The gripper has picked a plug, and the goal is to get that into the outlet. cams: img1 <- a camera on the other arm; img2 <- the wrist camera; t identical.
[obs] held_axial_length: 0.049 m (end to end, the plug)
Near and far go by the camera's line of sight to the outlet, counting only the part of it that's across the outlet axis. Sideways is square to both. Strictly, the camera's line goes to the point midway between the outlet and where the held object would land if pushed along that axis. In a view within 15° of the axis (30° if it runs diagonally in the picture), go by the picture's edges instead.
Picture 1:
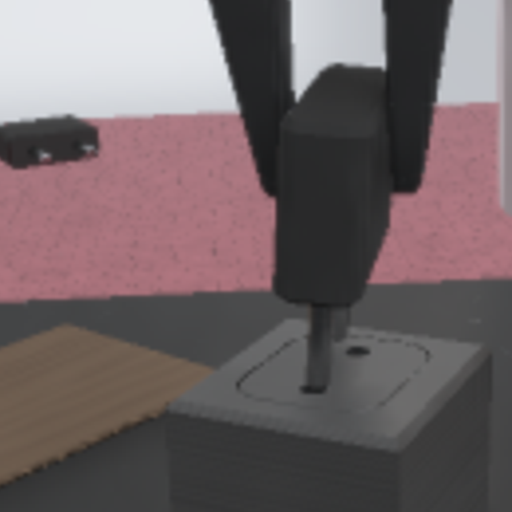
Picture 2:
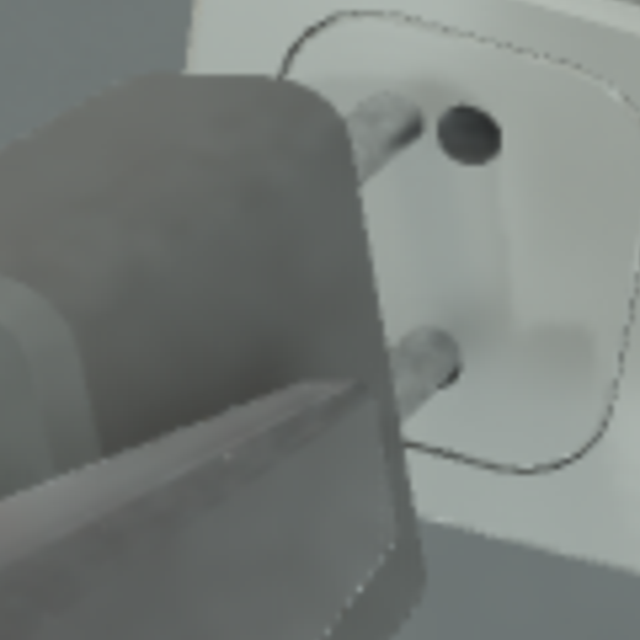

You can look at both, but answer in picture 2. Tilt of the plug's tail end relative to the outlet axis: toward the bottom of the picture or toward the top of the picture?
Down
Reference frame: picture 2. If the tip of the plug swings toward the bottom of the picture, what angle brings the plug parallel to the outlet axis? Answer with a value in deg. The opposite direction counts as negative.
7
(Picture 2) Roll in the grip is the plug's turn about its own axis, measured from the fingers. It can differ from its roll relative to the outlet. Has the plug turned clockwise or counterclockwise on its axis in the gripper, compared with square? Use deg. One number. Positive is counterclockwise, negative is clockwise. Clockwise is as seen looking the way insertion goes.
-4
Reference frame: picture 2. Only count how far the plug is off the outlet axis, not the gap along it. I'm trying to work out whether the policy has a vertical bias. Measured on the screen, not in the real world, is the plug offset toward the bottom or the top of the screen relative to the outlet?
Top
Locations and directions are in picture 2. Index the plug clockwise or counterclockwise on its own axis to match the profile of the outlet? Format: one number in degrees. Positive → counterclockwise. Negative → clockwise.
-14
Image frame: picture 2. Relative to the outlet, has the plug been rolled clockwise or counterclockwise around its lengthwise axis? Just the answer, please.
Counterclockwise
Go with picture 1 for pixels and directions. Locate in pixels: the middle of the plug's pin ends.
(327, 360)
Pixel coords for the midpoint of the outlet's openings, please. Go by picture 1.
(336, 369)
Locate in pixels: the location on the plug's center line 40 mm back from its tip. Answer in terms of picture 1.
(341, 145)
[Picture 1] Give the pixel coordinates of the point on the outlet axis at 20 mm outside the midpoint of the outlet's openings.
(334, 261)
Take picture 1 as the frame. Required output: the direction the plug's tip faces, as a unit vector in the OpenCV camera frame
[-0.05, 0.92, 0.40]
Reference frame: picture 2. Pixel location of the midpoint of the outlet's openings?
(449, 250)
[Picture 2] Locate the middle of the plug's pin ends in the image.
(414, 235)
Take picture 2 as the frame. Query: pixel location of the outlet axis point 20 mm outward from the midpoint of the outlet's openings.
(279, 356)
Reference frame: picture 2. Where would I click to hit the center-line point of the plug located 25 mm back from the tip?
(228, 401)
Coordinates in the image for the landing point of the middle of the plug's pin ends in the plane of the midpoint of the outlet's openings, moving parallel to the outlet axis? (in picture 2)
(423, 230)
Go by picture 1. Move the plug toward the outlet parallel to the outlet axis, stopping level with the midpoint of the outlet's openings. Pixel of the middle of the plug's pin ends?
(327, 366)
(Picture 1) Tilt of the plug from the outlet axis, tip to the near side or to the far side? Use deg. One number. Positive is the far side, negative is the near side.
5
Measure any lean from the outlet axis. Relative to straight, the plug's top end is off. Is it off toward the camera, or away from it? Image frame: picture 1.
toward
